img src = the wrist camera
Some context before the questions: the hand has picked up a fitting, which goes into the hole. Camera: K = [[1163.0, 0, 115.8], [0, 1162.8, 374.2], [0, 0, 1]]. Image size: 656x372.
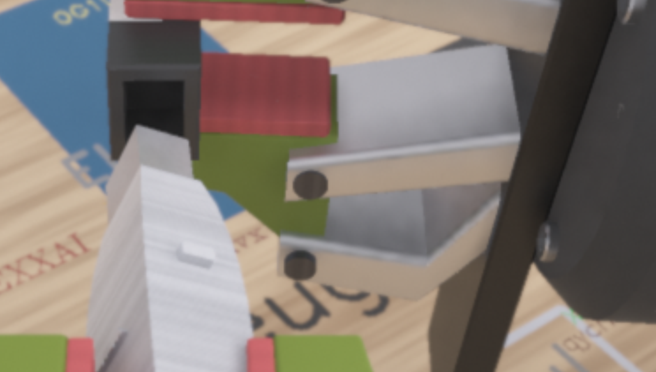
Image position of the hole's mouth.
[154, 116]
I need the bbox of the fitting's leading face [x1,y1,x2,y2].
[107, 125, 185, 195]
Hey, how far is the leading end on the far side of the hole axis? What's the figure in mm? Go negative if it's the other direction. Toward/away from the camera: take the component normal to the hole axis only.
3
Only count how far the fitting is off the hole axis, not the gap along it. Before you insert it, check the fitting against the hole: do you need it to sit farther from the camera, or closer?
Closer
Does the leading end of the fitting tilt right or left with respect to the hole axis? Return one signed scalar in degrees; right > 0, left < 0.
-4
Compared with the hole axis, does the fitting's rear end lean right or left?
Right
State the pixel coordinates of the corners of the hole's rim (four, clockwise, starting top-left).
[122, 80], [185, 80], [184, 150], [125, 151]
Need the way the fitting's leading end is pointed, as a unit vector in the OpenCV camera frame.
[-0.04, -0.78, 0.63]
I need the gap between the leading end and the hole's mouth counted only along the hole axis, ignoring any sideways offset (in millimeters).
5
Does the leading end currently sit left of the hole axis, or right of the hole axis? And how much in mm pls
1 mm left
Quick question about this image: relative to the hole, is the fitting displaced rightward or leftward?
It's displaced leftward.
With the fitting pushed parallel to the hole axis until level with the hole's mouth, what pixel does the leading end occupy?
[146, 134]
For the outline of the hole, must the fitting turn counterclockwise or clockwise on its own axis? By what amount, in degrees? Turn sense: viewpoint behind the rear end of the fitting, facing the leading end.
23° counterclockwise
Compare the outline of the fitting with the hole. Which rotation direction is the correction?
Counterclockwise
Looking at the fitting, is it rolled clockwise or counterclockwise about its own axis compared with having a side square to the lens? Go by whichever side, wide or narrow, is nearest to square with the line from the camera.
Clockwise
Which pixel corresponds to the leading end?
[146, 161]
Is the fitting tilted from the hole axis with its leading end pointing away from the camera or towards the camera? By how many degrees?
1° towards
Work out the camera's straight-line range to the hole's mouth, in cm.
13.9 cm
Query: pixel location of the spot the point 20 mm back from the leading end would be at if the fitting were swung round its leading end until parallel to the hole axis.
[143, 285]
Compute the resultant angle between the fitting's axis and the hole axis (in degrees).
4
